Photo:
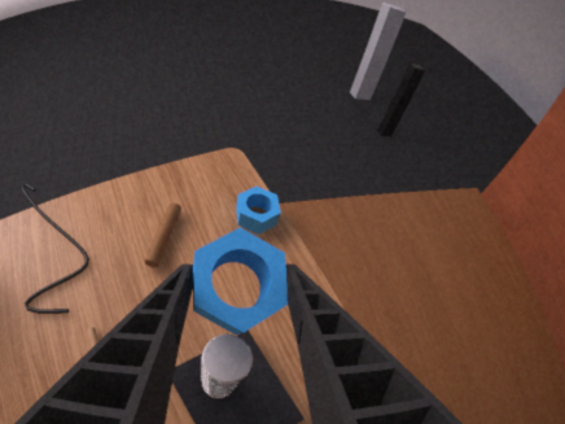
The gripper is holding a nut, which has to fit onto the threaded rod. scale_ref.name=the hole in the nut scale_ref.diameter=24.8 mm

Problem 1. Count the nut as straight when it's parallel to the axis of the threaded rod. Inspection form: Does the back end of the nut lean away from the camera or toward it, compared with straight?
The back end leans 11° toward the camera.
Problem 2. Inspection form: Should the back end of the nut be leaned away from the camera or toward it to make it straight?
The back end should be leaned 11° away from the camera.
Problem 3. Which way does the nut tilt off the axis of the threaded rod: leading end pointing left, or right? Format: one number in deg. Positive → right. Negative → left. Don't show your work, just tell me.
-7
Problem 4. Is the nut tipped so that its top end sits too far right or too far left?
right
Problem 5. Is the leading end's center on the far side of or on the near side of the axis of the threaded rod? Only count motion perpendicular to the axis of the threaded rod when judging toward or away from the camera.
far side
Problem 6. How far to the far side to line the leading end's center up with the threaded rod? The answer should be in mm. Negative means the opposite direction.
-31.4
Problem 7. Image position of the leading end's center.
[234, 287]
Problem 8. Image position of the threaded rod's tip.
[227, 358]
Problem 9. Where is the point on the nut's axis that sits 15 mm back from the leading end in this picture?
[239, 280]
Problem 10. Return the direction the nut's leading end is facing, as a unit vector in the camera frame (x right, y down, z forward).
[-0.17, 0.32, 0.93]
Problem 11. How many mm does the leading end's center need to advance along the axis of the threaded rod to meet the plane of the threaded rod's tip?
Can't tell exactly when looking along the axis: probably 0 to 13 mm. A look from the side would settle it.
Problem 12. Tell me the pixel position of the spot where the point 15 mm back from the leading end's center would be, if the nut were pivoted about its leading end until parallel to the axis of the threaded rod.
[237, 273]
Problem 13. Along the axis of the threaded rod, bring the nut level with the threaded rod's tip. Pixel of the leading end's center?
[232, 294]
